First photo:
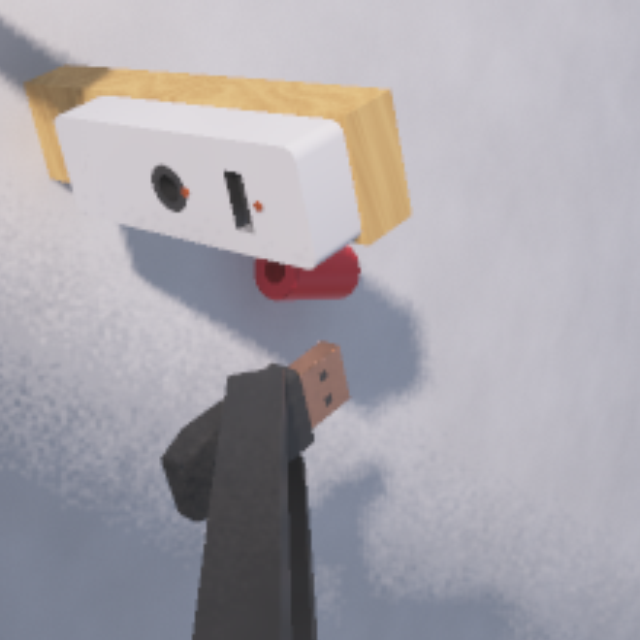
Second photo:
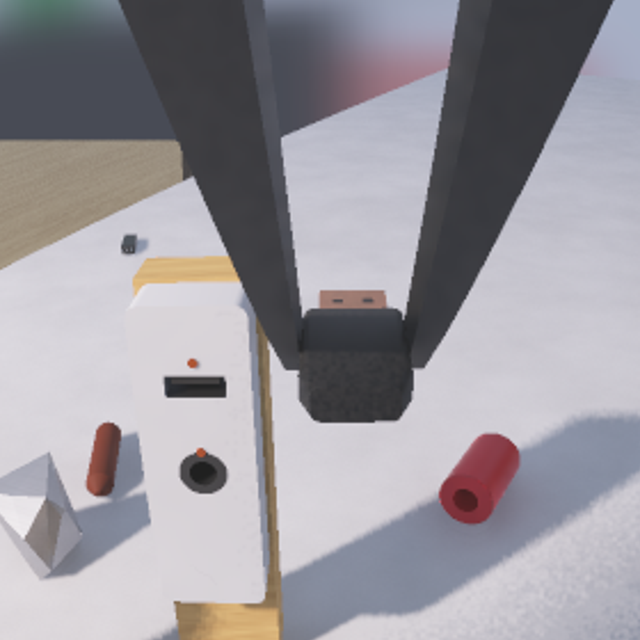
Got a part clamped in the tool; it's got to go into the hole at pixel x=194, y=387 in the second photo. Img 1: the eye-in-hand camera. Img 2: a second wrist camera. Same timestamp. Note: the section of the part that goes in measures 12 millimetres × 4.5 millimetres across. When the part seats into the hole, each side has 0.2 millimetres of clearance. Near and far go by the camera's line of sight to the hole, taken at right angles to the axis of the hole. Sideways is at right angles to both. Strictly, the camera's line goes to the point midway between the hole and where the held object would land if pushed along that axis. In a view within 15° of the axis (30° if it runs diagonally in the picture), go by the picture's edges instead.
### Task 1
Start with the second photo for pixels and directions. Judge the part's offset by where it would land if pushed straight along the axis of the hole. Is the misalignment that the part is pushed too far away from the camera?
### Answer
No

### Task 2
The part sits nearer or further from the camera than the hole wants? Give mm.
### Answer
Nearer, 24.6 mm.

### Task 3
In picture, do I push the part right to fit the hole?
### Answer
No

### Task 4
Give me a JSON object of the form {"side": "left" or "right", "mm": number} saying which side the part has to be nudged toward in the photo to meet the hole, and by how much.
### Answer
{"side": "left", "mm": 26.2}
